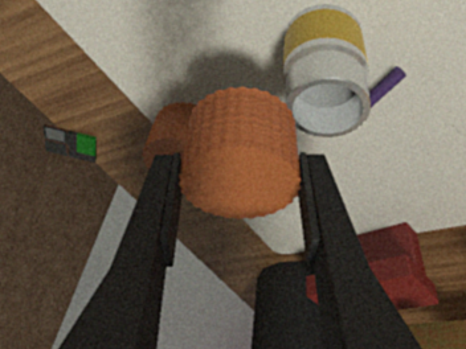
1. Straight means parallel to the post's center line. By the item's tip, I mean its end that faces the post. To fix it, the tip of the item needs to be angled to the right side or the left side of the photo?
It needs to be angled to the right side.

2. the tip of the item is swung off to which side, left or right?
left

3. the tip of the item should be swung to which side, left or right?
right

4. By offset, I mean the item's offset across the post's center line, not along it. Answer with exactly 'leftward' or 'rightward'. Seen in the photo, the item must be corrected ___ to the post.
rightward

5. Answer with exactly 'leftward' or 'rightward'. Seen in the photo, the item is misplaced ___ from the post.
leftward

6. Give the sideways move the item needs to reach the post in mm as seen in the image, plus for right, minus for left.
+30.9 mm

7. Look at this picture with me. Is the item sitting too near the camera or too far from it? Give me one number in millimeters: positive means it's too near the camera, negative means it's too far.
-3.2 mm
